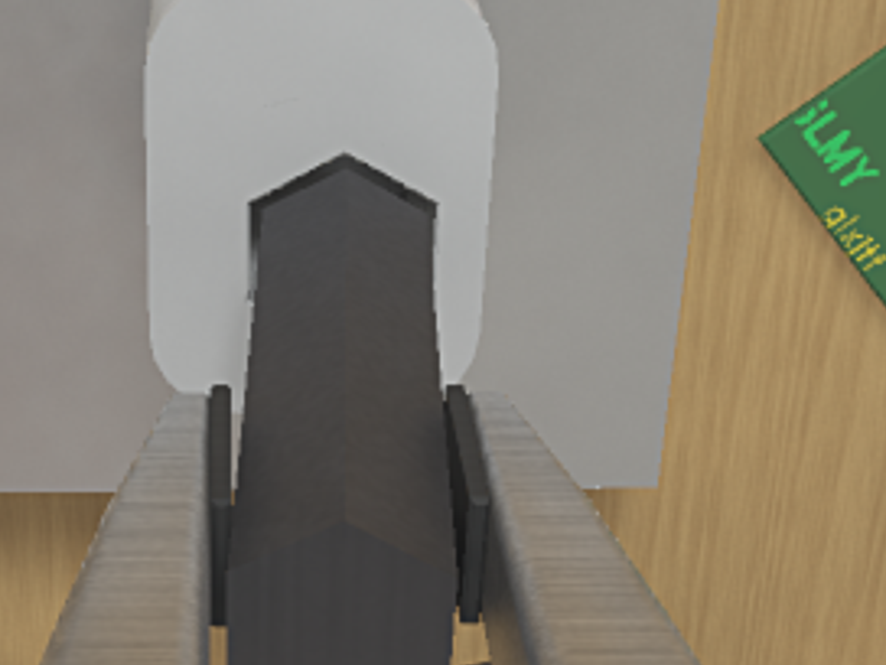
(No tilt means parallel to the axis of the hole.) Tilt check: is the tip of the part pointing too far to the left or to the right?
right

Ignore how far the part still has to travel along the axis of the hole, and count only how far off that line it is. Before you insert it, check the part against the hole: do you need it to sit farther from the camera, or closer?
Farther

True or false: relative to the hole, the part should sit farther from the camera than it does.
True

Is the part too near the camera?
Yes
